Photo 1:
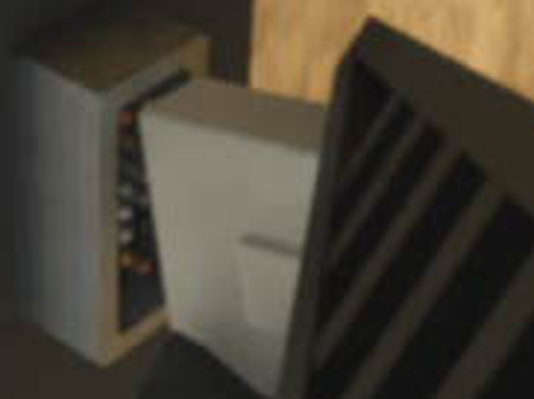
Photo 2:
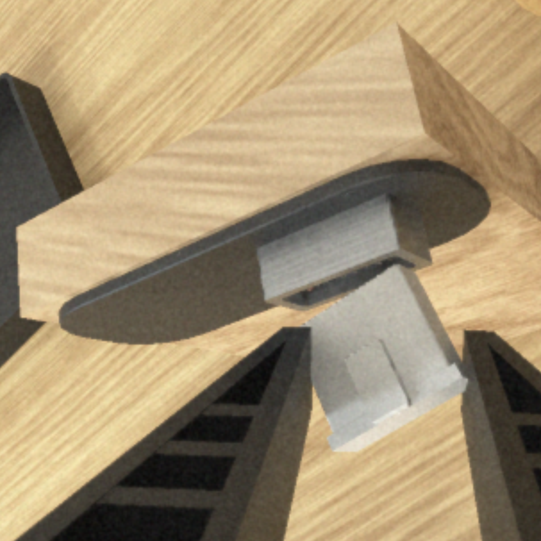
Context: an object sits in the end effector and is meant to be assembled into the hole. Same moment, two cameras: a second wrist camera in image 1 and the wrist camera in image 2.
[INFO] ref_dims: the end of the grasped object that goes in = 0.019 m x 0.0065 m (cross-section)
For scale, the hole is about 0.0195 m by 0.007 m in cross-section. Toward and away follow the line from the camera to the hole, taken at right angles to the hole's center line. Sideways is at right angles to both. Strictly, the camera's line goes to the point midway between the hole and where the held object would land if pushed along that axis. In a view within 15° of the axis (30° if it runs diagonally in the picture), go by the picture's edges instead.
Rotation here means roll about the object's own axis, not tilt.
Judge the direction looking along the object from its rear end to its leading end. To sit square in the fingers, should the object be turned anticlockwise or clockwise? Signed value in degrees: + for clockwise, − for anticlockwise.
+27.4
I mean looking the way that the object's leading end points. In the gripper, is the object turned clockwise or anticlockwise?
Anticlockwise
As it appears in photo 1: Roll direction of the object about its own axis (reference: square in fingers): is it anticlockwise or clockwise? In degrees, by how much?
Anticlockwise, 27.4 deg
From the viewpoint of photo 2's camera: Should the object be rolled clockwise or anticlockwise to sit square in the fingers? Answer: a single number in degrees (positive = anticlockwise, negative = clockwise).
-27.4
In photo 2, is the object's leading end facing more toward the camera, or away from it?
Away
